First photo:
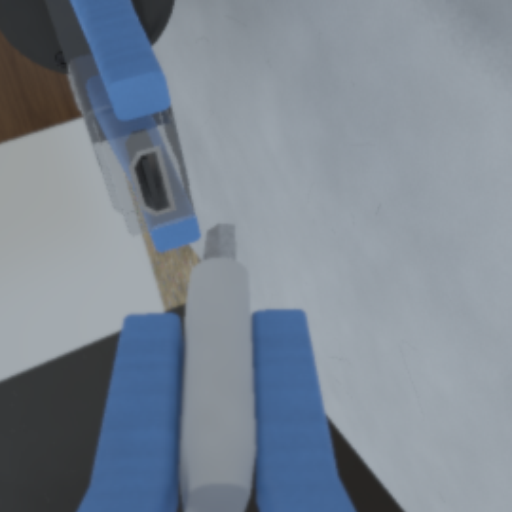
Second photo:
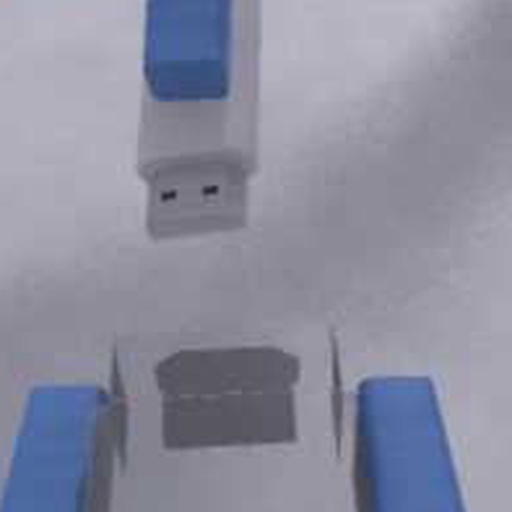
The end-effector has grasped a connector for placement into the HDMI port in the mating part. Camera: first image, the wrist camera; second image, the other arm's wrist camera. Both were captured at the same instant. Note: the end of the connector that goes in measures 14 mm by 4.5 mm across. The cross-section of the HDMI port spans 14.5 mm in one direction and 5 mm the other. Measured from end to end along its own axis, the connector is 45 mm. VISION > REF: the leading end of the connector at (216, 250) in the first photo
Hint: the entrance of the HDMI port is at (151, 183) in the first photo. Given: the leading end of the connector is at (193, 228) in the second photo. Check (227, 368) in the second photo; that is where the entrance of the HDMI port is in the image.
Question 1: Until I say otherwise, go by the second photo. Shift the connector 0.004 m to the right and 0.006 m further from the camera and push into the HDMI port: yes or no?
No. That move goes the wrong way. Tilt the connector's rear end 3° to the left and 18° further from the camera, pivoting on its tip. Turn it 15° anticlockwise, as seen from its rear end. Move the connector 0.004 m to the right and 0.006 m nearer to the camera. Then slide it straight in.
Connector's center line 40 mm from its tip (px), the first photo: (216, 468)
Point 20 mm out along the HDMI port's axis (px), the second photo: (223, 245)
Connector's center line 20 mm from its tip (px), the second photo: (199, 107)
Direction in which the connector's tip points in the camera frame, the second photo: [0.00, 0.93, -0.37]
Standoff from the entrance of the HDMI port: 0.029 m
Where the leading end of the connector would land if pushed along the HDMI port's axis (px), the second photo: (194, 400)
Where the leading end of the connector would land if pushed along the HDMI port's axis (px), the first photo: (174, 158)
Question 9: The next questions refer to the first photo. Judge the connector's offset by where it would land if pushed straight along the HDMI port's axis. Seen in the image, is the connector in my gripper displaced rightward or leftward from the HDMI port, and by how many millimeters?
Rightward, 6 mm
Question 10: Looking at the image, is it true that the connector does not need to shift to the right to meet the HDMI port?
Yes
